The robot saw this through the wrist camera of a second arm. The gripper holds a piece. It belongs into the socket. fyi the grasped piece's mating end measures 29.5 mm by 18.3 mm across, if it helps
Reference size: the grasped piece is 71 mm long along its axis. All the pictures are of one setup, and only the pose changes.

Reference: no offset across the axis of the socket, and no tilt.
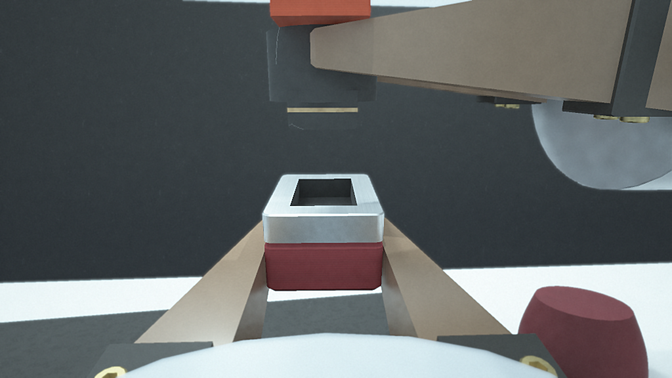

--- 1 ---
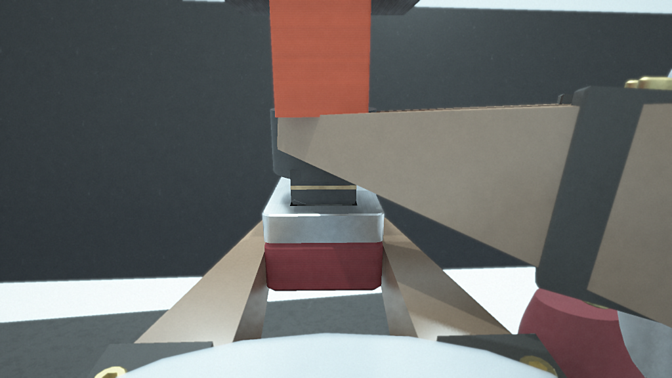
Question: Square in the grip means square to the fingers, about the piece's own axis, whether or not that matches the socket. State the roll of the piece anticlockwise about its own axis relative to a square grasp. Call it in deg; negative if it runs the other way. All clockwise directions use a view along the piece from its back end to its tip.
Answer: 30
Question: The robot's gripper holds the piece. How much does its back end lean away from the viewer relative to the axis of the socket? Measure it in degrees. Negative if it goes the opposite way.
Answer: -1
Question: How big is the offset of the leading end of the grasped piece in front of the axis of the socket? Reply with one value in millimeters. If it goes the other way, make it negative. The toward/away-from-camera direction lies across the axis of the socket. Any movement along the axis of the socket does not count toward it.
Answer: 0.0
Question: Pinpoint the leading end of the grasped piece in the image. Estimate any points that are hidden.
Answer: [324, 189]
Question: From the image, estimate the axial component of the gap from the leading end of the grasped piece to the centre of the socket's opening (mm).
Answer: 0.3

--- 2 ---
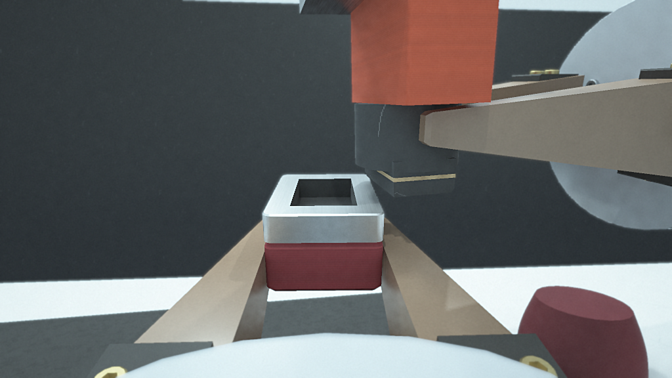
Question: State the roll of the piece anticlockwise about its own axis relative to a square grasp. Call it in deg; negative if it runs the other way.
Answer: 0
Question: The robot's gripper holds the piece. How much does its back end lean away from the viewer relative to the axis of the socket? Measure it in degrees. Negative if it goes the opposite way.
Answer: 1
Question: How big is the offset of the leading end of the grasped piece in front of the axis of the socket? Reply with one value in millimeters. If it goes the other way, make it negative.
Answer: -3.3
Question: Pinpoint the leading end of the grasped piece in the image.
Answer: [404, 183]
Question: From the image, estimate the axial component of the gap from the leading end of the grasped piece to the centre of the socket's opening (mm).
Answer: 2.1

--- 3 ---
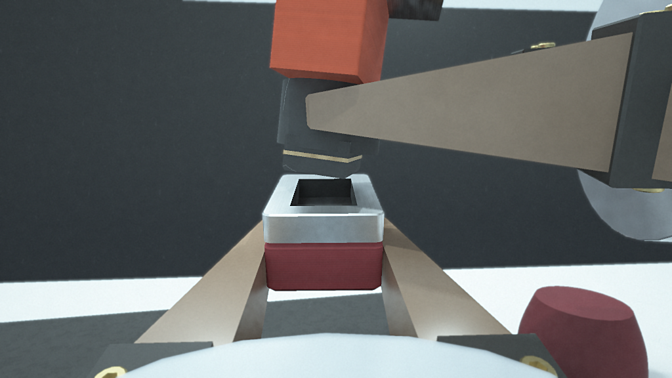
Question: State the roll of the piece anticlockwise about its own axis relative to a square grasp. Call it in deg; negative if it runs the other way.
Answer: 0
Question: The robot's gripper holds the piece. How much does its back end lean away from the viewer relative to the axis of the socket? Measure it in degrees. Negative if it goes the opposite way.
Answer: 7
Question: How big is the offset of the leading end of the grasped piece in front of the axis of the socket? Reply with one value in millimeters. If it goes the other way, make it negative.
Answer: 0.0
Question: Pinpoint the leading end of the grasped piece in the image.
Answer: [325, 170]
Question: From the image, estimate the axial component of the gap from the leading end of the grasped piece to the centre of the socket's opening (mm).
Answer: 6.6

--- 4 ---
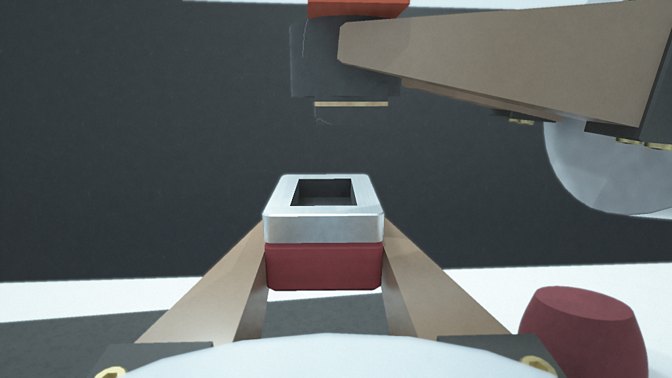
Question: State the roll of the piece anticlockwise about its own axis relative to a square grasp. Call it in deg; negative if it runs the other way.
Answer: 3
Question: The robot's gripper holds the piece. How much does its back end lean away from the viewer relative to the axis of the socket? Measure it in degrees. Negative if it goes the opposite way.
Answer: 2
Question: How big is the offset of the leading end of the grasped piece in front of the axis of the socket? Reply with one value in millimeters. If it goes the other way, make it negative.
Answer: 2.9
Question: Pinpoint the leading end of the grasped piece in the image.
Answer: [345, 121]
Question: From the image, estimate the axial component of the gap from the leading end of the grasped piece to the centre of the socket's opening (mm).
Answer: 22.2

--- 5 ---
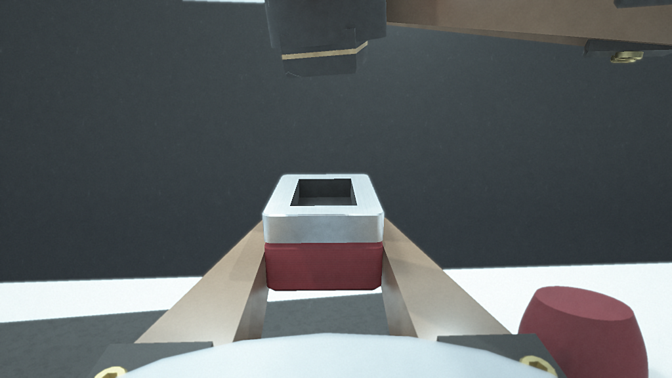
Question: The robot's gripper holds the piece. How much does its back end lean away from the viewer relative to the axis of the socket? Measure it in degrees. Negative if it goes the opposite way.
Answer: -9
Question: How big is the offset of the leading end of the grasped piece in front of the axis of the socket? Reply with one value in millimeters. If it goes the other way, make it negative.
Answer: 2.7
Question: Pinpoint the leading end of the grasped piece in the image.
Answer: [331, 68]
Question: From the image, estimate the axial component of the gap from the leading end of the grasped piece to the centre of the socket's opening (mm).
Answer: 37.2

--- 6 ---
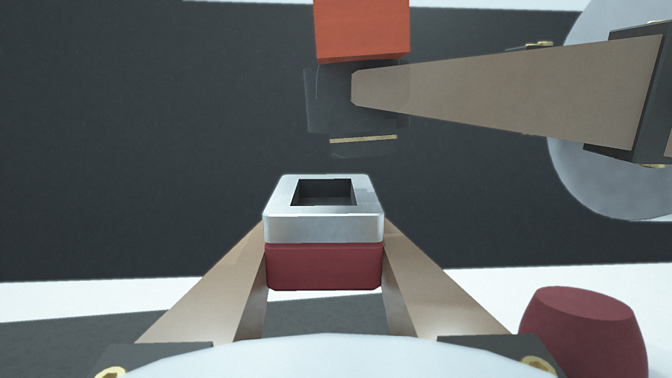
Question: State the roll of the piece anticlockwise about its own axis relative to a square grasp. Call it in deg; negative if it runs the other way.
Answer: 0
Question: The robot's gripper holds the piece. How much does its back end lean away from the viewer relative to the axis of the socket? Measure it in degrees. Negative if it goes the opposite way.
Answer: 2
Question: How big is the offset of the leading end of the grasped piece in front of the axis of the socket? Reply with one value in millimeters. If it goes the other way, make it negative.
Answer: -3.0
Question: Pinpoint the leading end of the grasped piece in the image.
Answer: [359, 150]
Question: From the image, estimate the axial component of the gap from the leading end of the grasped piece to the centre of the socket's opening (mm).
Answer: 12.6

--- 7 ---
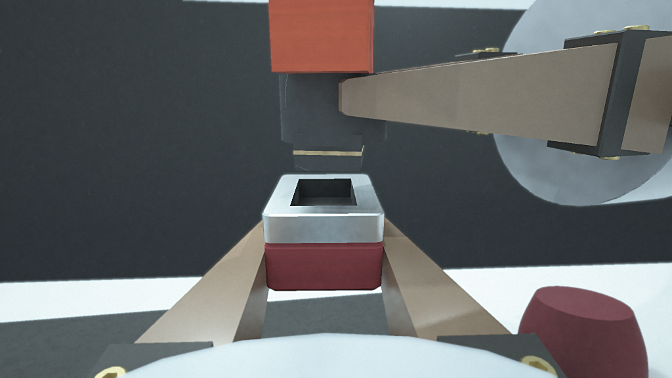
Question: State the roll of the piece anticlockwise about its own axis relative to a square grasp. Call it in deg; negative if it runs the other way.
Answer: -21
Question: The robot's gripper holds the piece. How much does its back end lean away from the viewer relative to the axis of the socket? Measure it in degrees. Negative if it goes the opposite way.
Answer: 0
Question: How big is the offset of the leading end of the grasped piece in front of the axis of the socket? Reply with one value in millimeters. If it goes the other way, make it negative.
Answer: 1.2
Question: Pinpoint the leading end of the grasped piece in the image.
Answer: [333, 160]
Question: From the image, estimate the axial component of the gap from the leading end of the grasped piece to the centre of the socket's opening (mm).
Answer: 10.0
